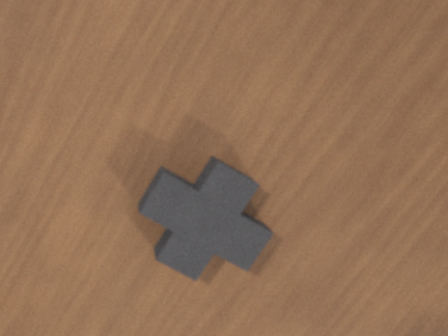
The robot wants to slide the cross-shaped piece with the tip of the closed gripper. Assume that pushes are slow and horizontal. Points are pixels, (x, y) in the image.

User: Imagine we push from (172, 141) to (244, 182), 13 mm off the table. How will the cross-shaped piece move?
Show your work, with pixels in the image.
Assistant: In the image, it goes mostly right.
The center of mass is at (203, 218).
The push's line passes above the center of mass.
Pushing right, above the center of mass, turns it clockwise.
Answer: It slides, and turns clockwise by about 35° (seen from above).
